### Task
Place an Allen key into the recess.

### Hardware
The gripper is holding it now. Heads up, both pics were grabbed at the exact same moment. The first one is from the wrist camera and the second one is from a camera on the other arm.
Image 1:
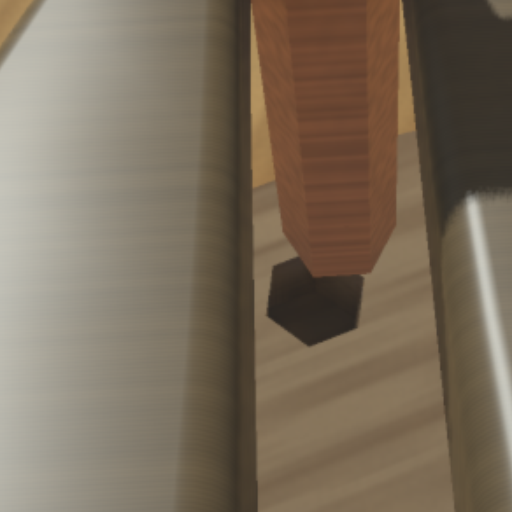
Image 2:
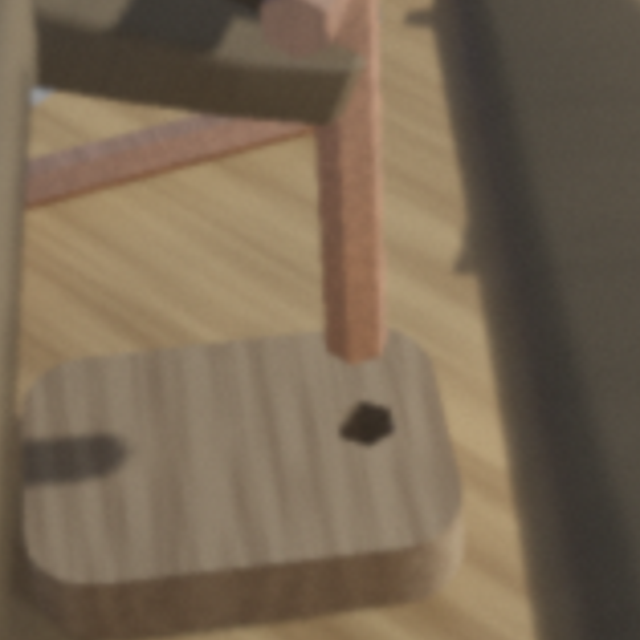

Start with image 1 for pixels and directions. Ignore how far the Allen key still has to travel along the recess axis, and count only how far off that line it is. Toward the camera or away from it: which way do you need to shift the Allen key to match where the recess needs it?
Away
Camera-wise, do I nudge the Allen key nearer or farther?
farther
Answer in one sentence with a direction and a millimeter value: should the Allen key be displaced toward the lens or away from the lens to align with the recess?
It should be displaced 0.7 mm away from the lens.
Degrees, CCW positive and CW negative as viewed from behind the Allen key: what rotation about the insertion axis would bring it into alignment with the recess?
20°
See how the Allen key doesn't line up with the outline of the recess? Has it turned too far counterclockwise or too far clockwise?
clockwise
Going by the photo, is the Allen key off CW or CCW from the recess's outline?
It's off 20° CW.
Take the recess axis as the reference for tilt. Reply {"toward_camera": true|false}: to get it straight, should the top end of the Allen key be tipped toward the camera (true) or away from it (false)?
{"toward_camera": false}
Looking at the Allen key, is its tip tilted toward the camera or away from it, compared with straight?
away
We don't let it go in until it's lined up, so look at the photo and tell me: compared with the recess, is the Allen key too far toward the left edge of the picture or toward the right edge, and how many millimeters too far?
Toward the right edge, 1.1 mm
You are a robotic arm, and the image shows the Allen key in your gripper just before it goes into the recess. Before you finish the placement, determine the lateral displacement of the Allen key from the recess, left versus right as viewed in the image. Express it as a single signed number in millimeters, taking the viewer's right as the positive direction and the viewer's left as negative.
+1.1 mm
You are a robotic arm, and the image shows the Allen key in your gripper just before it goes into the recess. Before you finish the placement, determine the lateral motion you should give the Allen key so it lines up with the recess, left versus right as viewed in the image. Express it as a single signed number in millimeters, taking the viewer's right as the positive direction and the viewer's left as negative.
-1.1 mm
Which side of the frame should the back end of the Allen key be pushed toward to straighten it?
Right
